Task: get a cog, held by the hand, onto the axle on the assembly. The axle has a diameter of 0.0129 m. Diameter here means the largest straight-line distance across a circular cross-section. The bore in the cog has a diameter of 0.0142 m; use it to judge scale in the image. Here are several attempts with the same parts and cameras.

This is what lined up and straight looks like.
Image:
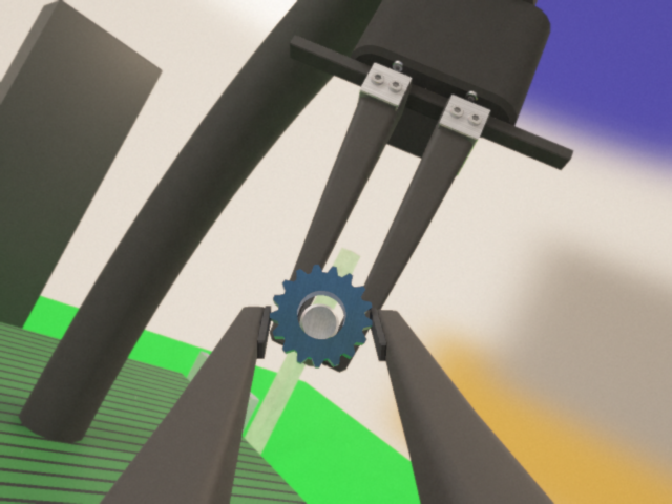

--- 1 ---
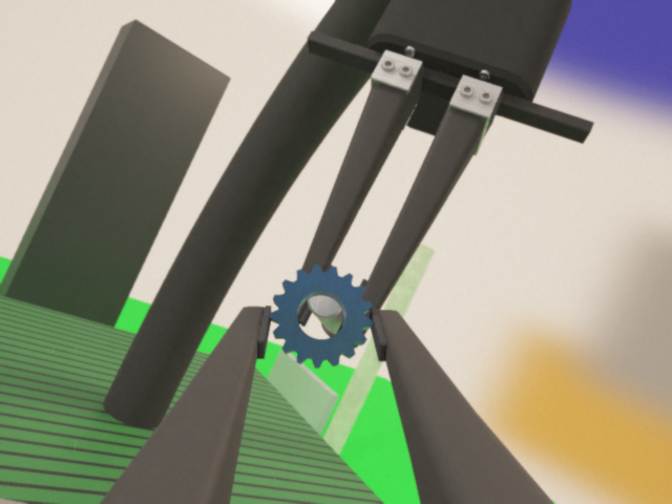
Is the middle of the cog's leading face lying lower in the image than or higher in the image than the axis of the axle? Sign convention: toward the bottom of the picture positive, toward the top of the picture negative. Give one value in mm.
+8.9
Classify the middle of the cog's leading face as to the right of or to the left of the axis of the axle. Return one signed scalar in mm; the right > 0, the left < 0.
+0.5
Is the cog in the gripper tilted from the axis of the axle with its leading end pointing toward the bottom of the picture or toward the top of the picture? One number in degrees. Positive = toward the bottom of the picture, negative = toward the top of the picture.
0
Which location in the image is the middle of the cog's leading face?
(320, 318)

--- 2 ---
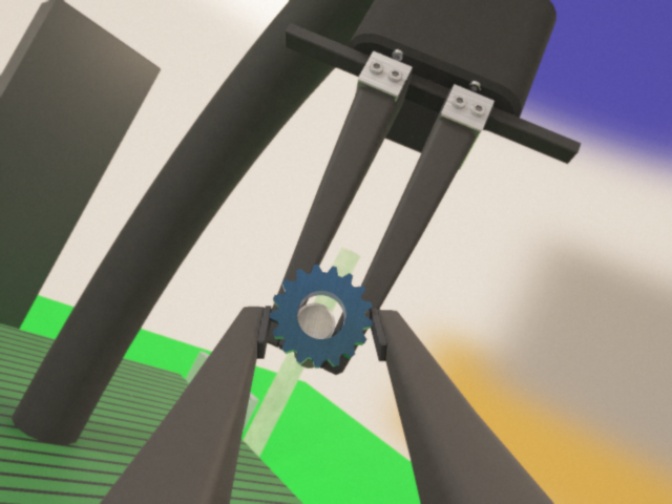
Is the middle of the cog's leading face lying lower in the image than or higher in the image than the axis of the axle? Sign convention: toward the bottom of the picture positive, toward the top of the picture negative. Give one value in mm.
-1.3
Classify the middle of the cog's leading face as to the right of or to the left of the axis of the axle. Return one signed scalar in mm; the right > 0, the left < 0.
+1.8
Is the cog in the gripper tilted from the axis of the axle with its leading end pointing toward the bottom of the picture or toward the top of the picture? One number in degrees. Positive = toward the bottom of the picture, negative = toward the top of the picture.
0
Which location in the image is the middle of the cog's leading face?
(320, 318)

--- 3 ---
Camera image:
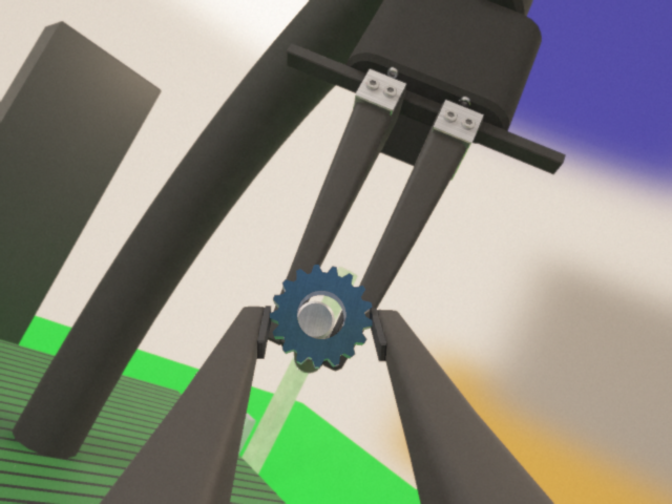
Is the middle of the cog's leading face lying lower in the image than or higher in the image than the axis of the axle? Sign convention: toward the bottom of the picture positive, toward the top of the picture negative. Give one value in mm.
+1.5
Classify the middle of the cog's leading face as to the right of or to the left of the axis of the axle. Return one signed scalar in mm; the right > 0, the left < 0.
+1.3
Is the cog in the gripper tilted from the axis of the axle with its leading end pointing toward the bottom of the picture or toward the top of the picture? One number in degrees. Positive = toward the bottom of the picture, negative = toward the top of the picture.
-2
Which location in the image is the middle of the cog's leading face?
(320, 318)

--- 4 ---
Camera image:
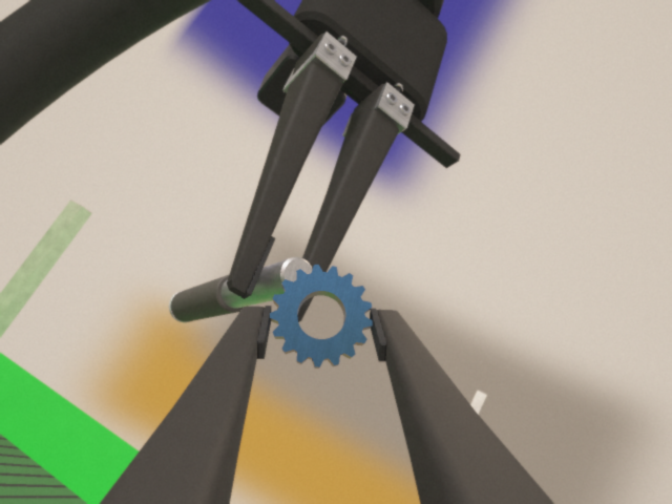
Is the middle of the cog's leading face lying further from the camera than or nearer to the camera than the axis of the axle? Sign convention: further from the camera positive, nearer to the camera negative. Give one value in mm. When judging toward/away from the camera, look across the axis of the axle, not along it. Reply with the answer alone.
-3.7
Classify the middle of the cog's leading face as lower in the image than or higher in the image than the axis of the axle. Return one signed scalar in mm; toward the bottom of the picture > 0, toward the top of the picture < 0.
+14.8
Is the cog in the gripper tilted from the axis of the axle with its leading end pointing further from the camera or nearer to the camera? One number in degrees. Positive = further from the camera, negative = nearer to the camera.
+28
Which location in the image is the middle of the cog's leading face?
(320, 318)

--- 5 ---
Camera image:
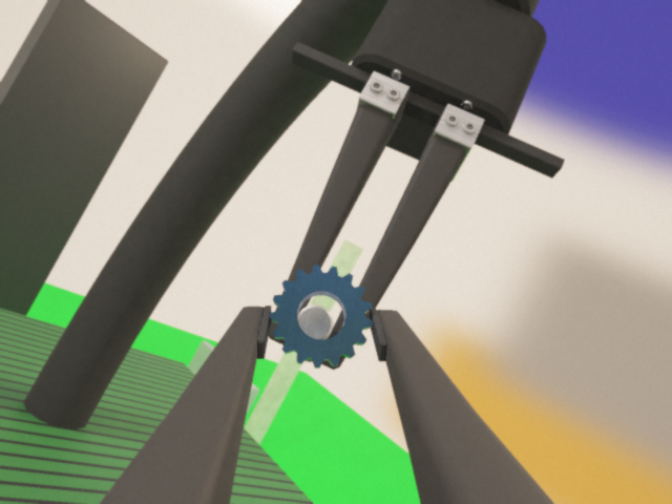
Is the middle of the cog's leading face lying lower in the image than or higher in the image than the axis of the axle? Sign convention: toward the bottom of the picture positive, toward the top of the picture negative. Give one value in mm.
+0.8
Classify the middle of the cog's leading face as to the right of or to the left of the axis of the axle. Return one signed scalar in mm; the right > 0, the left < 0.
+1.4
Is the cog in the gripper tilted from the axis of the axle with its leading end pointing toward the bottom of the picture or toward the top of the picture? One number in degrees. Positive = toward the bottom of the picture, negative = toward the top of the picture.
0
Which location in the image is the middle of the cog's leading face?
(320, 318)

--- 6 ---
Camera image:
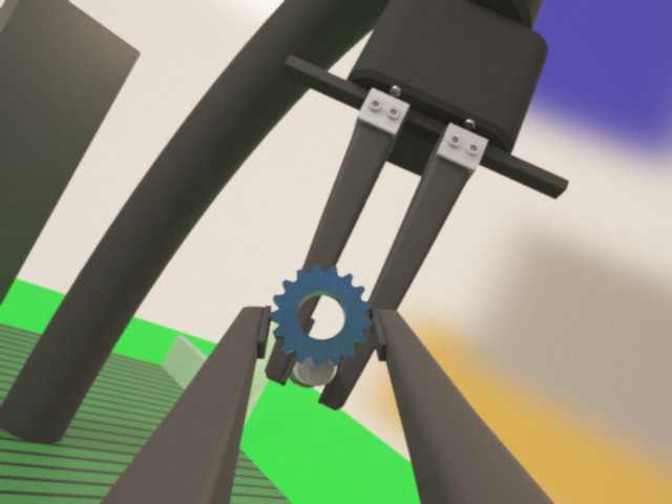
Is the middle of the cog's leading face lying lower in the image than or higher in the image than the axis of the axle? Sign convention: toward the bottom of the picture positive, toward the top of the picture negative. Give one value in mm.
-14.1
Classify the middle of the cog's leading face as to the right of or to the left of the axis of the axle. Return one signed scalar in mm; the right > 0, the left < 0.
+0.1
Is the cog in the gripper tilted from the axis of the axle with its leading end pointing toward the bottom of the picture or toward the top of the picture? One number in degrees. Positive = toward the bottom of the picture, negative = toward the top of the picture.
+2
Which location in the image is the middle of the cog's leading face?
(320, 318)

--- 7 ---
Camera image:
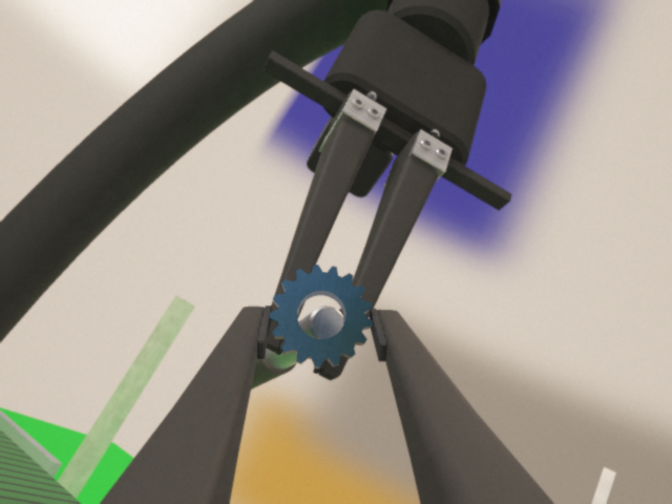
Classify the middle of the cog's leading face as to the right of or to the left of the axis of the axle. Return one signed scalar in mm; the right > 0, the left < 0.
-5.3
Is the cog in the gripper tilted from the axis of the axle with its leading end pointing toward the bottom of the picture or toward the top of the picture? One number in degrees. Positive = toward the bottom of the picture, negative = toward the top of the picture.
-6
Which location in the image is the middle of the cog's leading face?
(320, 318)
